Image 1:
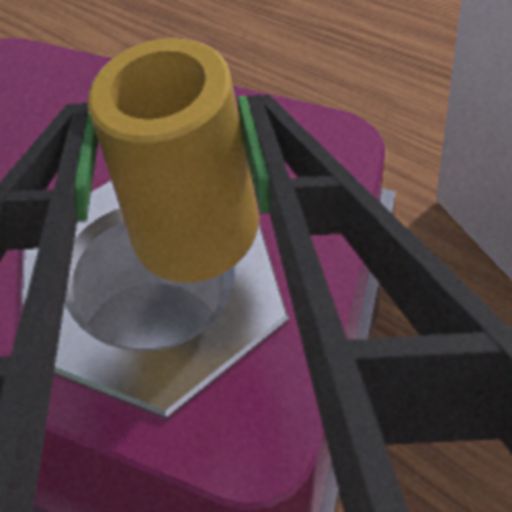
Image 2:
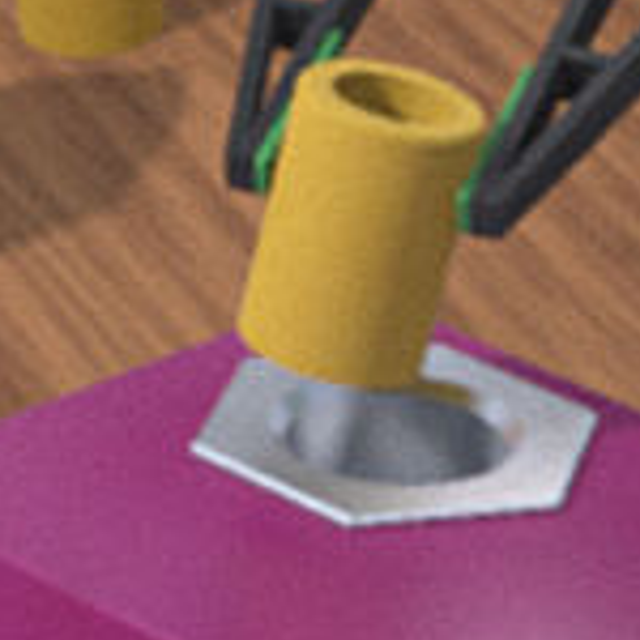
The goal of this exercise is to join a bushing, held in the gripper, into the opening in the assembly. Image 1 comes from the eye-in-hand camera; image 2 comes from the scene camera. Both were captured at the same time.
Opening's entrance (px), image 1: (147, 269)
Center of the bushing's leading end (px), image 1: (193, 222)
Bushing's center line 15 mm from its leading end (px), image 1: (174, 146)
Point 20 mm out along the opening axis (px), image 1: (140, 161)
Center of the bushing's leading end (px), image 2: (331, 344)
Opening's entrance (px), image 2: (396, 427)
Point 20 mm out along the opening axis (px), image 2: (410, 238)
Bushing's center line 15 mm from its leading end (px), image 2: (367, 203)
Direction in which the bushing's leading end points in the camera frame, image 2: [-0.24, 0.89, 0.40]
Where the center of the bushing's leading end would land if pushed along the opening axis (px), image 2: (326, 417)
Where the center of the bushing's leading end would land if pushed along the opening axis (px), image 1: (195, 262)

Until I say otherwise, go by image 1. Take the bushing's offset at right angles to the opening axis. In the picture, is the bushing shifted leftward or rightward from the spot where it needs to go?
It's shifted rightward.

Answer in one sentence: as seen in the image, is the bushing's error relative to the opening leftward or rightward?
Its error is rightward.

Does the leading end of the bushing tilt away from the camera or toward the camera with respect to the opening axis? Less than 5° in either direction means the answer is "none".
none

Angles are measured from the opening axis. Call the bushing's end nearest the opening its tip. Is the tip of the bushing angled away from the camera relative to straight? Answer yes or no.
yes

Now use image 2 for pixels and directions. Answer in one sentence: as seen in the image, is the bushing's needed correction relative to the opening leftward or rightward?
Its needed correction is rightward.

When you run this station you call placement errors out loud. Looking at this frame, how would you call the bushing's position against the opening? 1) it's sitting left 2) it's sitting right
1
